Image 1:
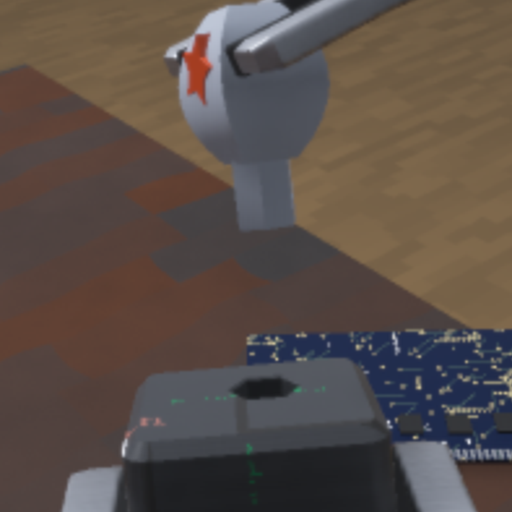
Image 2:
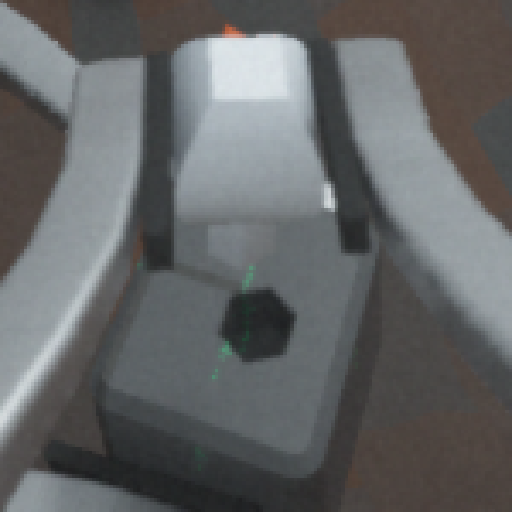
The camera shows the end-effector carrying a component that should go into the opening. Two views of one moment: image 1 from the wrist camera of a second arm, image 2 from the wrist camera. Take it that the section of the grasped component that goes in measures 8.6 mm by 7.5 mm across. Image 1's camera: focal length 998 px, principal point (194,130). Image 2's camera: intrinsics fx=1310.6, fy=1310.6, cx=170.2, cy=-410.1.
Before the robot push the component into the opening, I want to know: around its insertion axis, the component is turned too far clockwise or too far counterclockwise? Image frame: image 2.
Too far counterclockwise
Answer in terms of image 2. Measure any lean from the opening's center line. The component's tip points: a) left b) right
a
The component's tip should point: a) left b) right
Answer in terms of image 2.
b
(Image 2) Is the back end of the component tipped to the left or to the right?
right
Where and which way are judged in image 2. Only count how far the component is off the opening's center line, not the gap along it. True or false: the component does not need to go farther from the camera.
False
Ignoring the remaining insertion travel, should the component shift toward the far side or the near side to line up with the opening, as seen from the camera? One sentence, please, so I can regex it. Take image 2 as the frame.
It should shift toward the far side.
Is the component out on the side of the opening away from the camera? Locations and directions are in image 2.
No
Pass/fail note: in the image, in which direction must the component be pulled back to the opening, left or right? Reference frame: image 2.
Right
